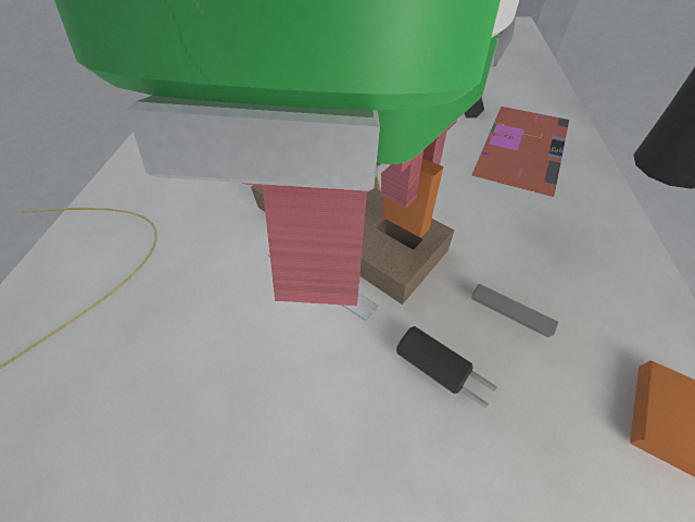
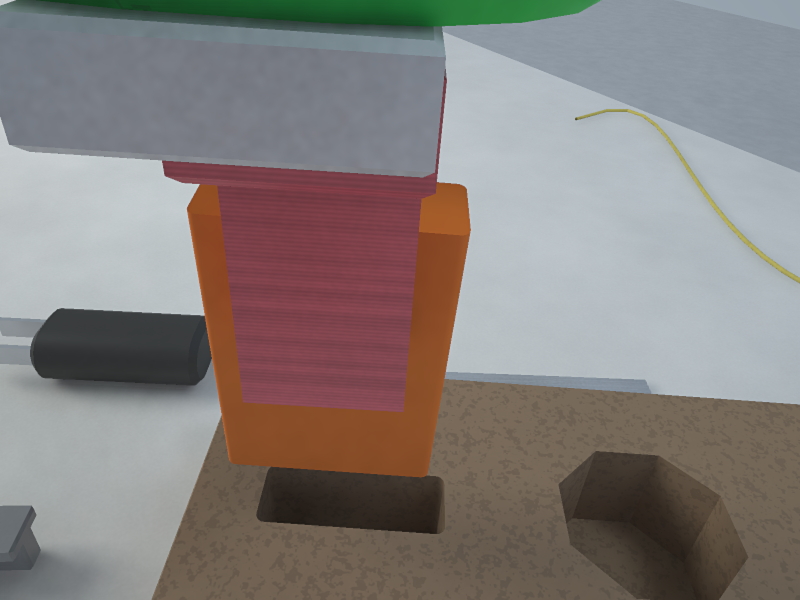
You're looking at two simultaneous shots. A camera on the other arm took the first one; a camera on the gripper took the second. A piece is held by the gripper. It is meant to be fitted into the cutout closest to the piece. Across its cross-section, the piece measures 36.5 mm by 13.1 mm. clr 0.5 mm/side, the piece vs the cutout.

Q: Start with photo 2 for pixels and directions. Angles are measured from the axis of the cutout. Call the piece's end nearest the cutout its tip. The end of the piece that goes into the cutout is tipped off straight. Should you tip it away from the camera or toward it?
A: toward

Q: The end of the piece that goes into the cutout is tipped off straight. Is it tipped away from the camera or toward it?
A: away

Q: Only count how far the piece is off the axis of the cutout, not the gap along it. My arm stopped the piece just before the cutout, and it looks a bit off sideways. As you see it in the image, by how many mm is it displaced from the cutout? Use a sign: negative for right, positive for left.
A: +4.2 mm
